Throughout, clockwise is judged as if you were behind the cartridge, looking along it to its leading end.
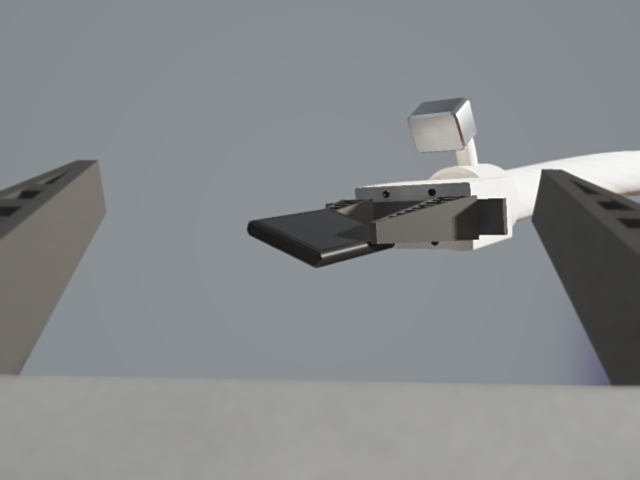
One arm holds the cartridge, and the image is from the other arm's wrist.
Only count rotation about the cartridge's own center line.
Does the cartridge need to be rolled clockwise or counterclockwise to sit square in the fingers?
Clockwise
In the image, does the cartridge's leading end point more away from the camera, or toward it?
Toward
